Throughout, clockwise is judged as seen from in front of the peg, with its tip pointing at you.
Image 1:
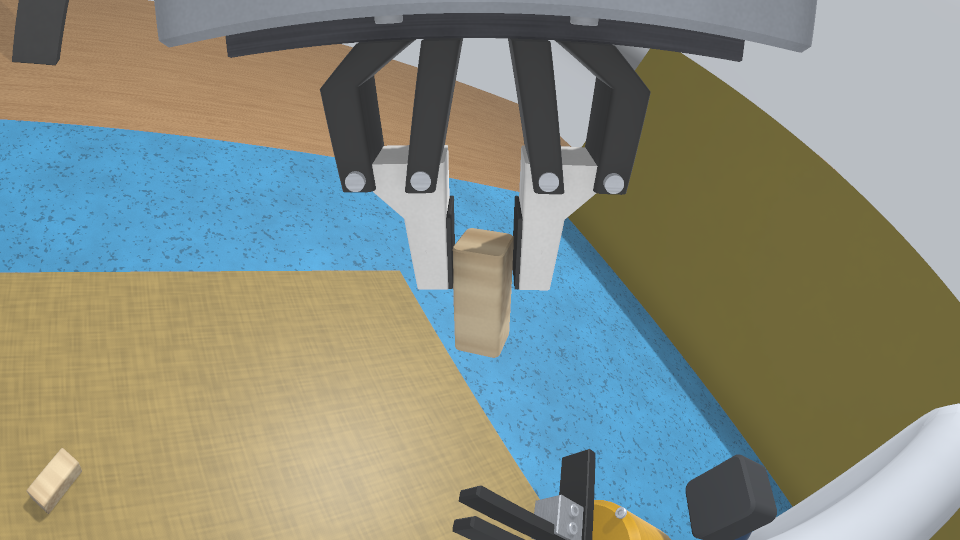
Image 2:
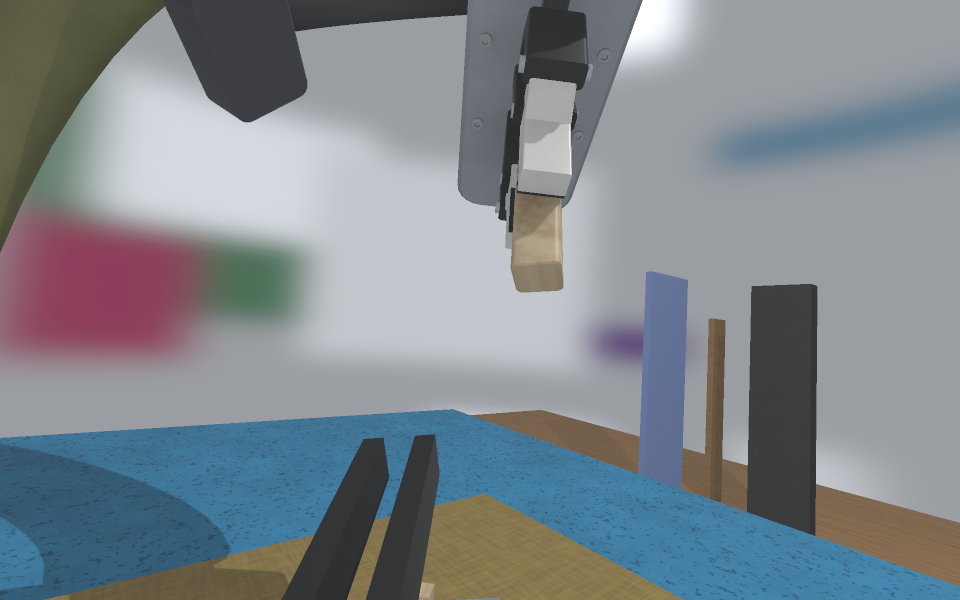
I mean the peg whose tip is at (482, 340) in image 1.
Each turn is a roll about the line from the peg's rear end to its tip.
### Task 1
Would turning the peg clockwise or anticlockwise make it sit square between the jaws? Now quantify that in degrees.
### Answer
18° clockwise

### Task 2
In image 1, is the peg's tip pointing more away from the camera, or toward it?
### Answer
away

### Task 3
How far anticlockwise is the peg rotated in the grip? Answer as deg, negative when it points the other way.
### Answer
18
